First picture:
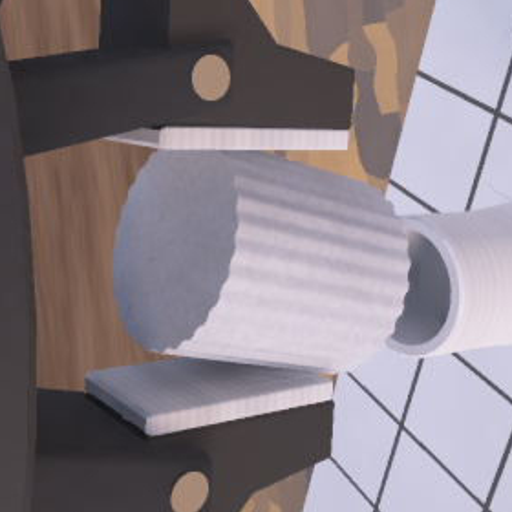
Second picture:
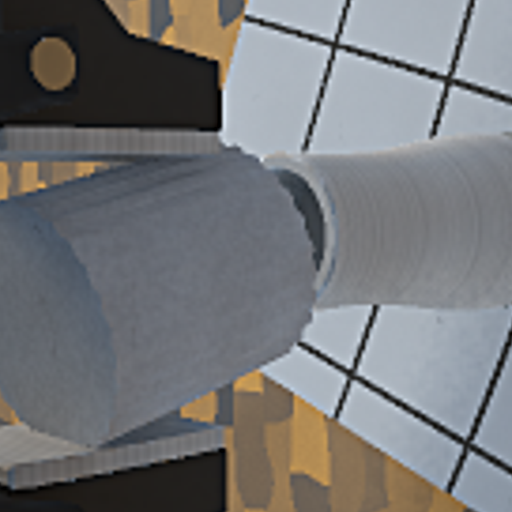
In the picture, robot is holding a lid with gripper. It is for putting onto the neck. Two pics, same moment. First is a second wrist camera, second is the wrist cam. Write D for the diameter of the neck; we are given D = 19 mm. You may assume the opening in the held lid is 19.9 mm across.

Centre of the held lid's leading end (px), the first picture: (335, 274)
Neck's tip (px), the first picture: (405, 286)
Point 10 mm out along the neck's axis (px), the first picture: (349, 292)
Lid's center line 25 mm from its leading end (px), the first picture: (176, 241)
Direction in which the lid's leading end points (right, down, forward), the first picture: [0.81, 0.23, 0.55]
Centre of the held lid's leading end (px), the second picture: (229, 254)
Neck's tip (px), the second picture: (276, 234)
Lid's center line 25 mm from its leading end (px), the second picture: (42, 325)
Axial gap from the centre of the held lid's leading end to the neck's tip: 10.1 mm
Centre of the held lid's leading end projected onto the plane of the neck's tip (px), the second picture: (293, 249)
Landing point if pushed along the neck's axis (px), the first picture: (390, 268)
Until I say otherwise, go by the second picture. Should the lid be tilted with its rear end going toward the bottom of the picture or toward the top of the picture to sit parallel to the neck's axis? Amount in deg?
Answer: Up, 13°
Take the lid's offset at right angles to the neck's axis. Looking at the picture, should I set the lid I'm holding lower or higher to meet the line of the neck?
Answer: higher
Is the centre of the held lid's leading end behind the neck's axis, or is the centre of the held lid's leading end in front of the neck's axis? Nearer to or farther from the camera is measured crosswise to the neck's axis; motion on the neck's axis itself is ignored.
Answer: In front
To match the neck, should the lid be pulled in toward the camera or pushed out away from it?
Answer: Pushed out
